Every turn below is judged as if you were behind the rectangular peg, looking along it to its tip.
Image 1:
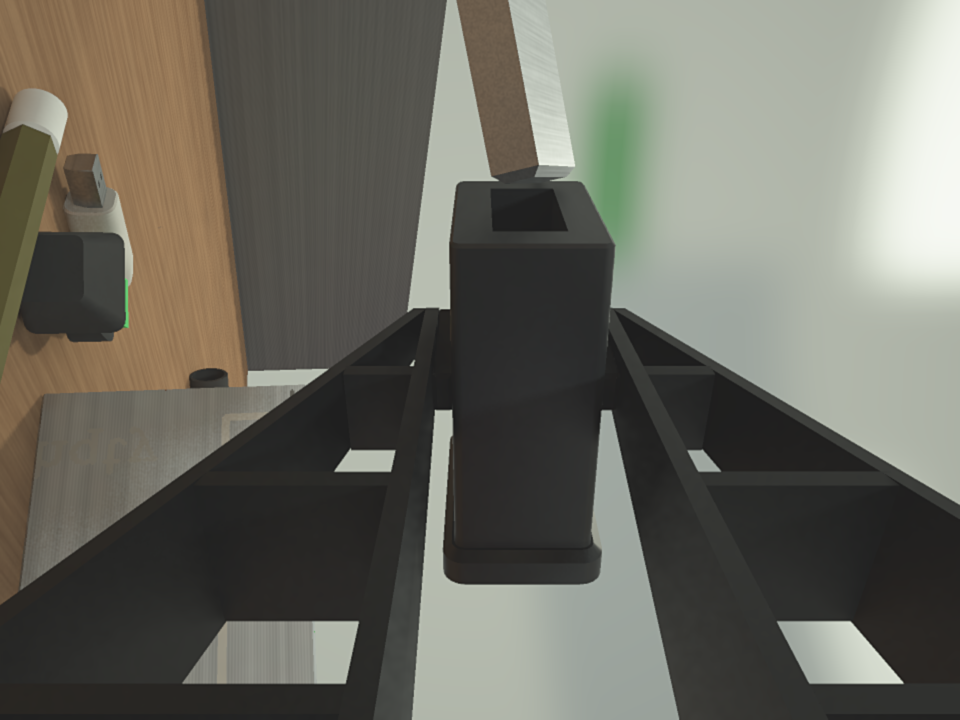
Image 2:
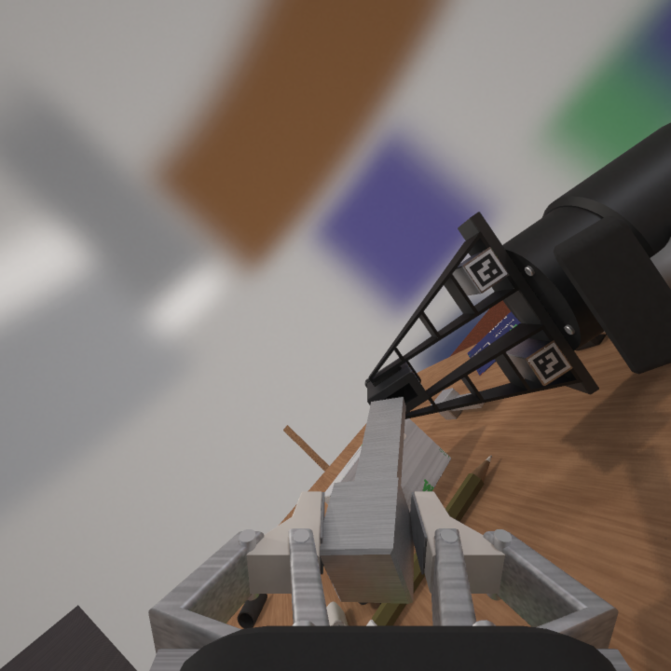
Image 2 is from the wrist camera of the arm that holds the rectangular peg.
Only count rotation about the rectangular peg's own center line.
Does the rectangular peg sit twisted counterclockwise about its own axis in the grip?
Yes
